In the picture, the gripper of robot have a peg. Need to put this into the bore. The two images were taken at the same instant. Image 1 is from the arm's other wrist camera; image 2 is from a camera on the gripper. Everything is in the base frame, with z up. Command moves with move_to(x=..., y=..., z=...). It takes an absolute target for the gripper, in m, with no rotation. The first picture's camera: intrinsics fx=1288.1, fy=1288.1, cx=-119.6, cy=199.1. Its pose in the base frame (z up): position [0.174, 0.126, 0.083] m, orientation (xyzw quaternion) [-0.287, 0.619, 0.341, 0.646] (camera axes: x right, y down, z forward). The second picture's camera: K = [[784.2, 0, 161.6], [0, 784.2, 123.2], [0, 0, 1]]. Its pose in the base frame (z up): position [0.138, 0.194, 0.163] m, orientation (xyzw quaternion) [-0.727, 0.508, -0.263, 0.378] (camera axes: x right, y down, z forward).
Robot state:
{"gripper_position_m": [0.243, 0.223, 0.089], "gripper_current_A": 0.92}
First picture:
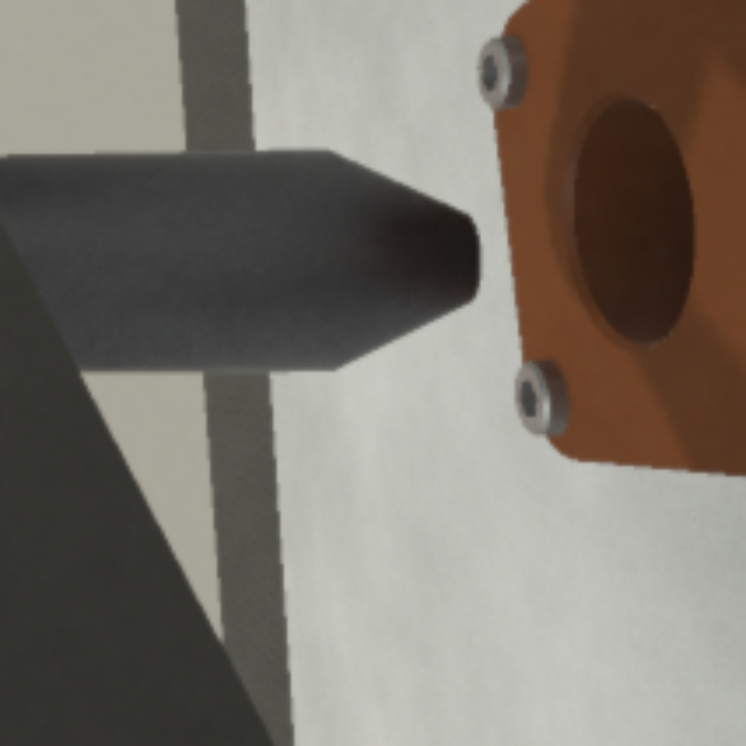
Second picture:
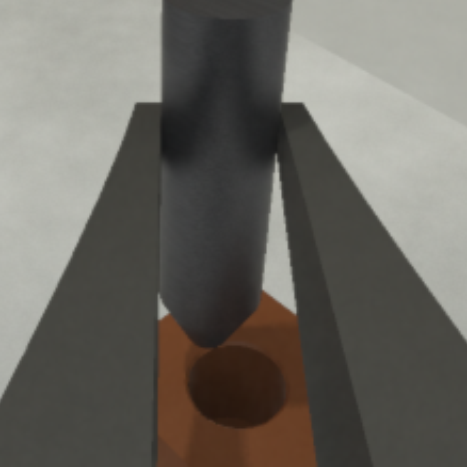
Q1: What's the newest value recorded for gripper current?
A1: 0.92 A
